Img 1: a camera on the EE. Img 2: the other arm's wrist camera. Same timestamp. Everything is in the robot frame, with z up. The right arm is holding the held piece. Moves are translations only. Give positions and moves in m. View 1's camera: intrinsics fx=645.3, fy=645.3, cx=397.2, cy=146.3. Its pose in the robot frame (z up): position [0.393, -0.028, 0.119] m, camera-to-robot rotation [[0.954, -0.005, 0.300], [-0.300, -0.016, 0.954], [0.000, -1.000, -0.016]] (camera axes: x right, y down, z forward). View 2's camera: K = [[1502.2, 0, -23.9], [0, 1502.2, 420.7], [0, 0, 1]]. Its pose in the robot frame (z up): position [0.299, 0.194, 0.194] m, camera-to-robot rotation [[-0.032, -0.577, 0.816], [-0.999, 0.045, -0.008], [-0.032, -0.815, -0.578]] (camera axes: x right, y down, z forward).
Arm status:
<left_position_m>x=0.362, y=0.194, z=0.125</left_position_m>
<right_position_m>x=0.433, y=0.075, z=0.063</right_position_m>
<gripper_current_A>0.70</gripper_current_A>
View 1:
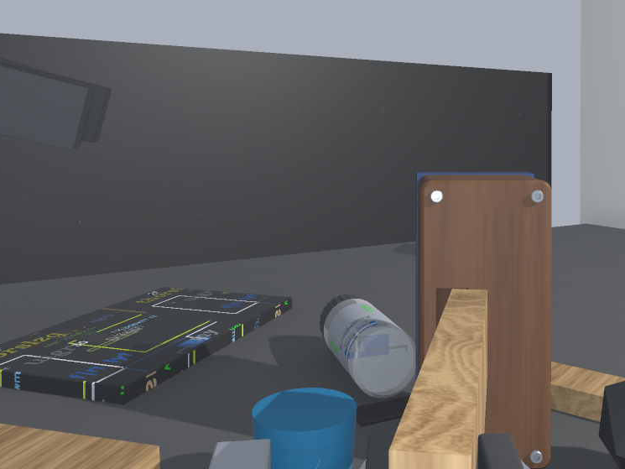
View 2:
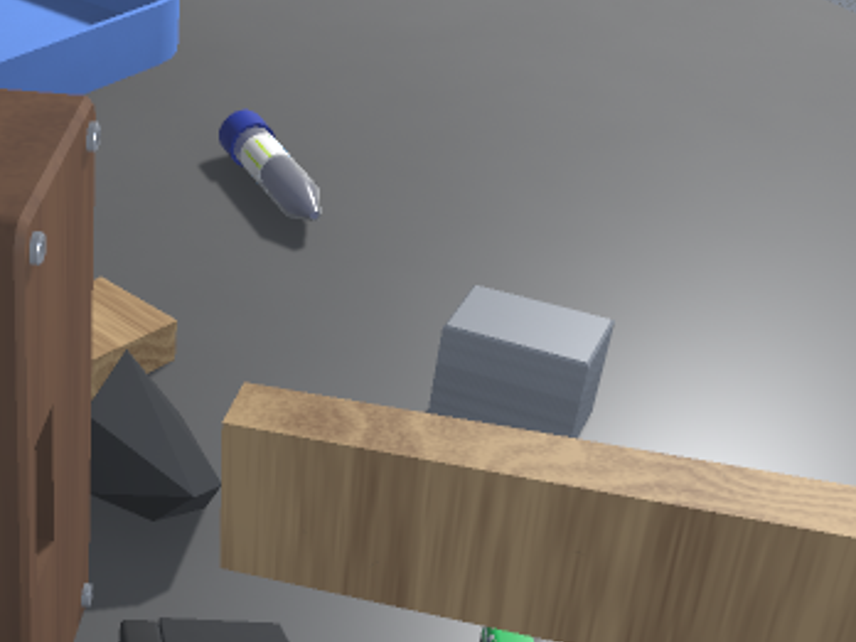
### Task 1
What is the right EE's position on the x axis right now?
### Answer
0.433 m
